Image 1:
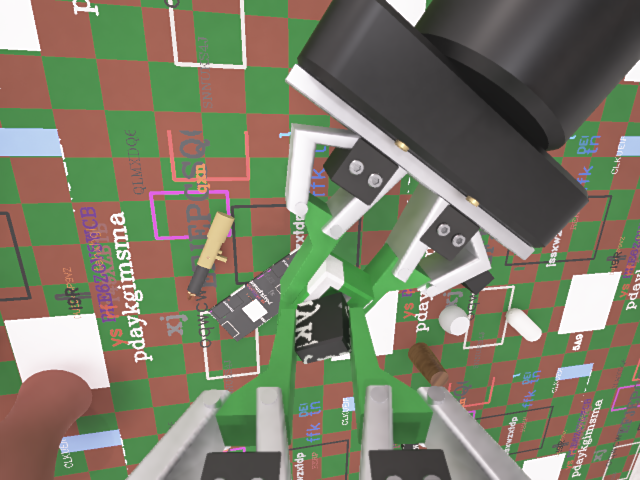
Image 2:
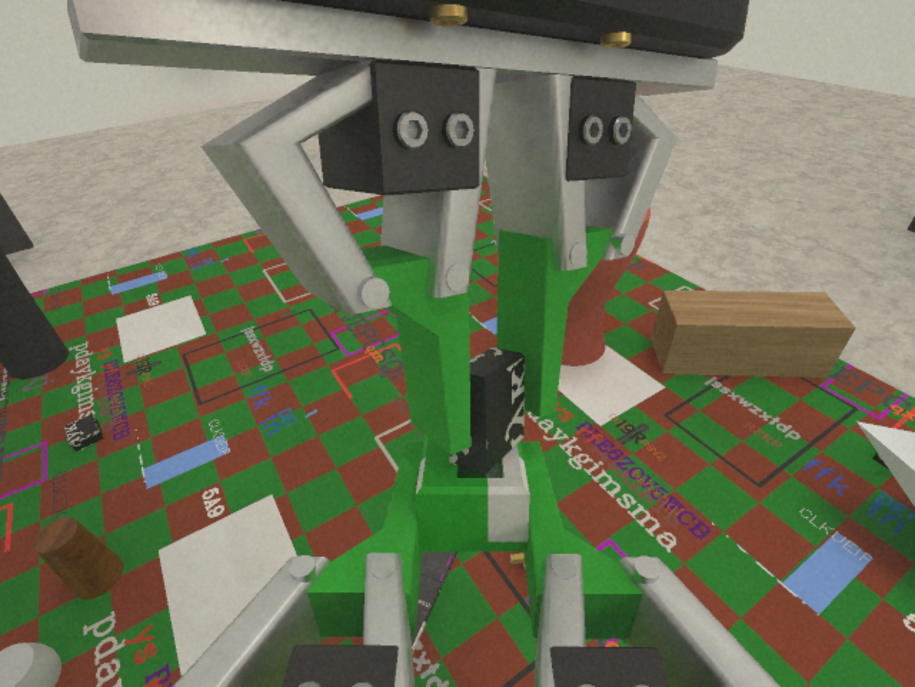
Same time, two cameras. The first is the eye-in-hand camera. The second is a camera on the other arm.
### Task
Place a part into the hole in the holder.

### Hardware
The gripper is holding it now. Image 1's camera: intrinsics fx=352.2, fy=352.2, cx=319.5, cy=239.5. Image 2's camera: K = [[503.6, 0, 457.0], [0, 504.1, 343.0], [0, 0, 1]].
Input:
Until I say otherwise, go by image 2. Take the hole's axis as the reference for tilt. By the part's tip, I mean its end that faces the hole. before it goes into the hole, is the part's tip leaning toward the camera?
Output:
yes

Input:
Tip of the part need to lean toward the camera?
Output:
No

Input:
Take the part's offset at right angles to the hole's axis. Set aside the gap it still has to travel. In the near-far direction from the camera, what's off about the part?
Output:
It's too near the camera.

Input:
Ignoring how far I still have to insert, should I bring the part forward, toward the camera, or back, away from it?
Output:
I should bring it back.

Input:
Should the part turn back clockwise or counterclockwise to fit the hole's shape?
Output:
counterclockwise

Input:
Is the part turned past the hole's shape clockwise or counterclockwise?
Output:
clockwise

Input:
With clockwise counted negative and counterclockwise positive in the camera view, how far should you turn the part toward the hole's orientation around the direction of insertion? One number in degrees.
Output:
+32°

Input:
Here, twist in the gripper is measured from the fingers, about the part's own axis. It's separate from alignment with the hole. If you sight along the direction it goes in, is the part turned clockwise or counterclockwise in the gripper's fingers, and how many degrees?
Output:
Counterclockwise, 22 degrees

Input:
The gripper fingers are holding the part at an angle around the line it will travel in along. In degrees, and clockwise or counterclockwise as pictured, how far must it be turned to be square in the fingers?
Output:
22 degrees, clockwise

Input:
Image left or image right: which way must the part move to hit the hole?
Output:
Image left
